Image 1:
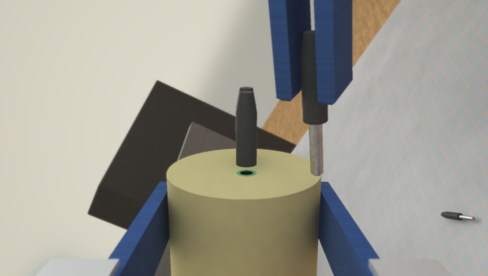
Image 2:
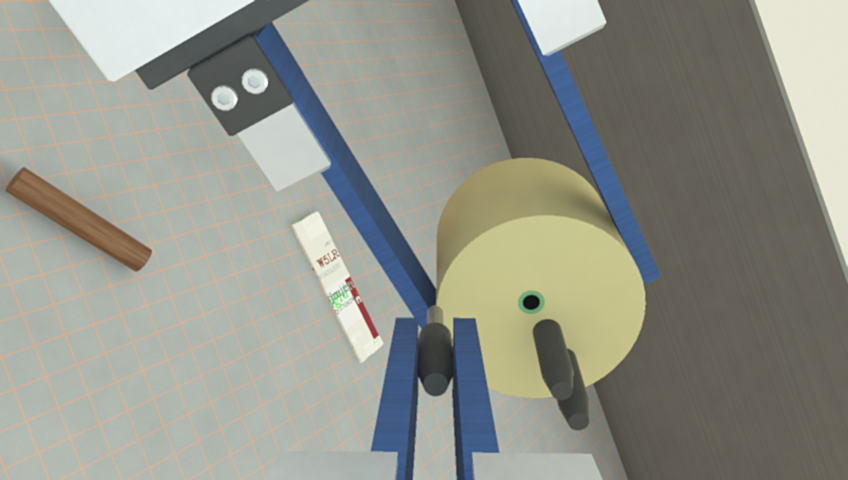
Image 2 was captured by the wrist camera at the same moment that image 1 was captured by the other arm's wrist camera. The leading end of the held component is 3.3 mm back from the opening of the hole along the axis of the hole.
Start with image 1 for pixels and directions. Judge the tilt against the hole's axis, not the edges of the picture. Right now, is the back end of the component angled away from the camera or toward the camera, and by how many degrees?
Toward the camera, 10 degrees
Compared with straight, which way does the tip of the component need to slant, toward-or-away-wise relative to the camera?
Toward the camera
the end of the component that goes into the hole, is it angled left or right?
right
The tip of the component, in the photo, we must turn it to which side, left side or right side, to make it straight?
left
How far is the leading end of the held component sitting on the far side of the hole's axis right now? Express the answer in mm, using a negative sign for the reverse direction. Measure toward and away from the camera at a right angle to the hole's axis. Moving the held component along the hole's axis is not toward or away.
-8.2
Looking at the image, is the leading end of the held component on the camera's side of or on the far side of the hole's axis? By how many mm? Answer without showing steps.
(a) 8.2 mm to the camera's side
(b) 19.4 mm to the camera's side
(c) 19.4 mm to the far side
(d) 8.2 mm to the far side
a
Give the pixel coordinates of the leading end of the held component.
(317, 173)
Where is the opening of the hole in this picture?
(246, 173)
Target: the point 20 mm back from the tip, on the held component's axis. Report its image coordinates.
(315, 113)
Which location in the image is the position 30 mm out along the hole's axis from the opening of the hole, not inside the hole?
(246, 83)
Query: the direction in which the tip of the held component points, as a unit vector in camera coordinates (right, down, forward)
[0.09, 0.91, 0.41]
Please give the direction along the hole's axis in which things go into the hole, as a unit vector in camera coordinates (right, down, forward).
[0.00, 0.97, 0.25]
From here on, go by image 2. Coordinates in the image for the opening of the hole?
(531, 302)
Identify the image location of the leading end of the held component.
(434, 312)
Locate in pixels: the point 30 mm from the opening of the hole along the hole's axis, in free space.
(546, 370)
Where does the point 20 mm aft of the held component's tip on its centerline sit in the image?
(435, 341)
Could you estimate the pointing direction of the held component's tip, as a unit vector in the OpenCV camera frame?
[0.01, -0.22, 0.97]
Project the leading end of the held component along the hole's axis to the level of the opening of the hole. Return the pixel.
(435, 306)
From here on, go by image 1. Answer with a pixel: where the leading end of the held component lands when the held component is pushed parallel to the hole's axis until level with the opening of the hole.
(316, 183)
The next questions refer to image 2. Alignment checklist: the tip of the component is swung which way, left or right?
left
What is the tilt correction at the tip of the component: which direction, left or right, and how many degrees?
Right, 2°
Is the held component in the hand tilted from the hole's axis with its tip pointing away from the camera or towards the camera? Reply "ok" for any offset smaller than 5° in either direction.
Away
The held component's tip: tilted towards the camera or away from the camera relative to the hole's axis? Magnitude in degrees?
11° away
